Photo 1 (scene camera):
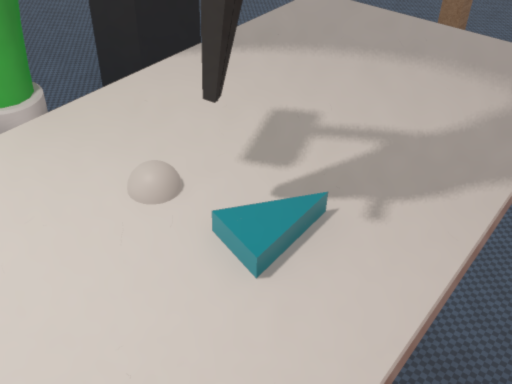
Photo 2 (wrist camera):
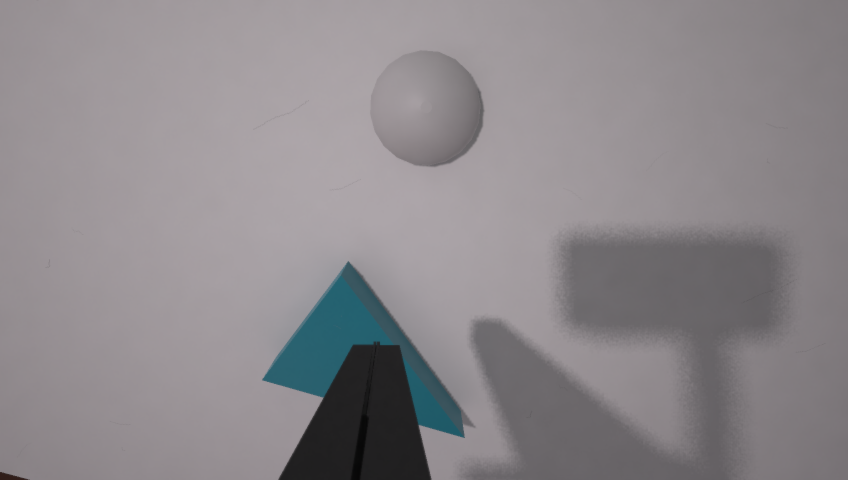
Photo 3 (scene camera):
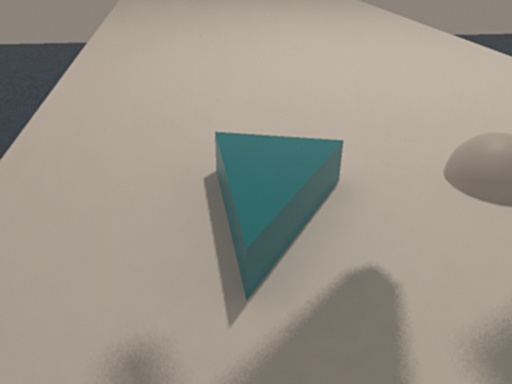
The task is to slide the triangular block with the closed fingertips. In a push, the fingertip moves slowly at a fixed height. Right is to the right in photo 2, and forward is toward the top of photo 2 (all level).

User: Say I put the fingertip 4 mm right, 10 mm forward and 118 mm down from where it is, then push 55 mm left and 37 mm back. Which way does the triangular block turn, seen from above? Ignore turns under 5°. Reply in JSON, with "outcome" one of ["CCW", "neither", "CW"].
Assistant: {"outcome": "CCW"}
